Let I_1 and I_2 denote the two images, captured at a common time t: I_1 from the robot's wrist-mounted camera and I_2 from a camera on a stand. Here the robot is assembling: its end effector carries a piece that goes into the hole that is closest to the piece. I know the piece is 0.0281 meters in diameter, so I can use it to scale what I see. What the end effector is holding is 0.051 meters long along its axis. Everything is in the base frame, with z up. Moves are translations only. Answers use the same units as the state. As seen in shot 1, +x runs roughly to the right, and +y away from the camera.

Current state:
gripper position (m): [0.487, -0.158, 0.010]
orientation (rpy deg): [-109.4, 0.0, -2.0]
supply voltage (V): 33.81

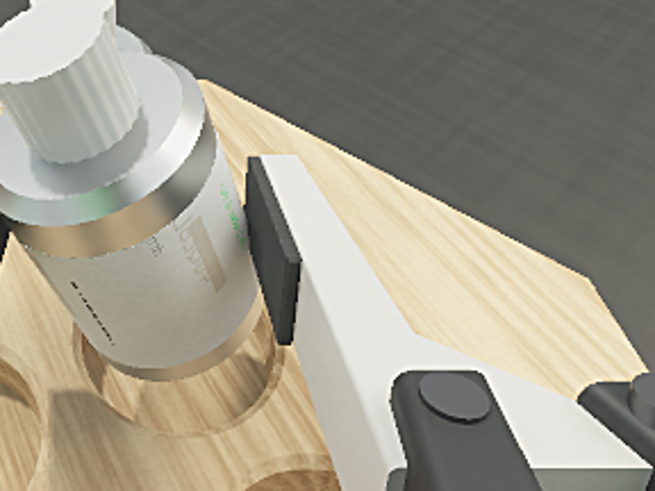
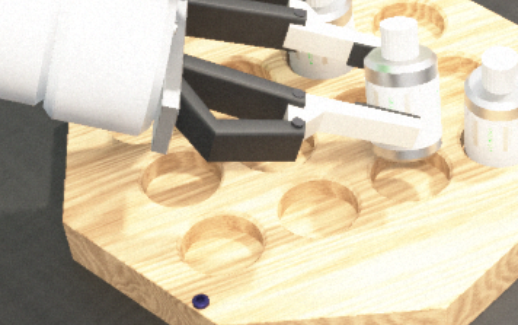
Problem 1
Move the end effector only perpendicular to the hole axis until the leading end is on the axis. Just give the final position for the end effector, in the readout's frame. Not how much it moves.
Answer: [0.488, -0.157, 0.010]
